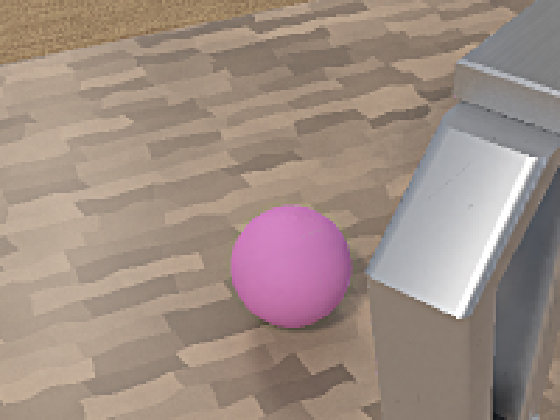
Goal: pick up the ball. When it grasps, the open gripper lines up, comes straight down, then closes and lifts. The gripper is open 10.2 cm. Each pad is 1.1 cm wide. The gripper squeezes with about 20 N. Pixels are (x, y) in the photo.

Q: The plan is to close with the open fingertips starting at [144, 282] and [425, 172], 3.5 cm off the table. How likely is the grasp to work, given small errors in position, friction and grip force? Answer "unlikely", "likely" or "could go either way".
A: unlikely
